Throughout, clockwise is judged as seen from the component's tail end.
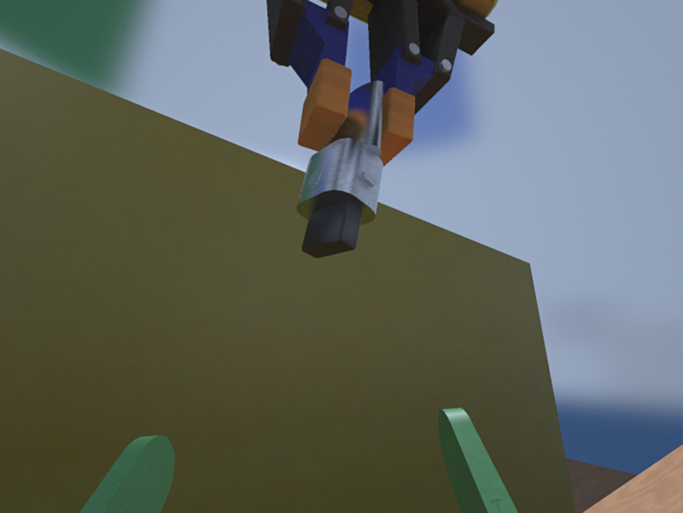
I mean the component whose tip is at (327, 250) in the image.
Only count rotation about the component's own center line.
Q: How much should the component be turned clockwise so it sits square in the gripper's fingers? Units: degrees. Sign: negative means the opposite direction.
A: 22
